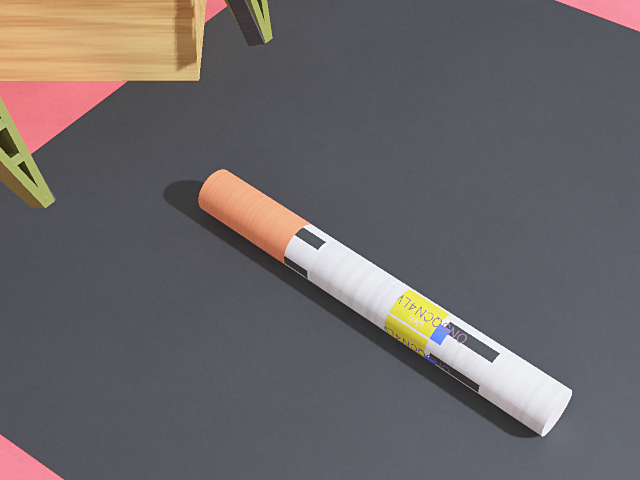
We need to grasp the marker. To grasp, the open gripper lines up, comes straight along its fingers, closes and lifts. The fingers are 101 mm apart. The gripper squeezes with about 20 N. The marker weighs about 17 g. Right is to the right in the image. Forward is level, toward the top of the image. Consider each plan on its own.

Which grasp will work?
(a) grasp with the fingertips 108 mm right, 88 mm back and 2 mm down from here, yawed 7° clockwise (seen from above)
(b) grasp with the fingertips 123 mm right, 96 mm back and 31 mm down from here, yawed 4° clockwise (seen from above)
(b)

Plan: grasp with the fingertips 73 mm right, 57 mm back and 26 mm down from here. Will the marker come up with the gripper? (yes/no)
yes

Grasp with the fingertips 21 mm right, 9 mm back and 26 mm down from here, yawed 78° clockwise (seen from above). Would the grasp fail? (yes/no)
yes

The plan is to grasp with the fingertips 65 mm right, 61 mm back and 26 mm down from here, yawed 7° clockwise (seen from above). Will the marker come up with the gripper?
Yes

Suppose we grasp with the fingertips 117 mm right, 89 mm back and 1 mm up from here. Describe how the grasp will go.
The fingers miss it, and close on air.

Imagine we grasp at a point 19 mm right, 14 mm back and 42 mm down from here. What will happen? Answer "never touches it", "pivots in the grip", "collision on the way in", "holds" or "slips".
collision on the way in

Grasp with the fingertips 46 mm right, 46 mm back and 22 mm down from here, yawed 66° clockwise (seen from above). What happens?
It slips out as the fingers close.
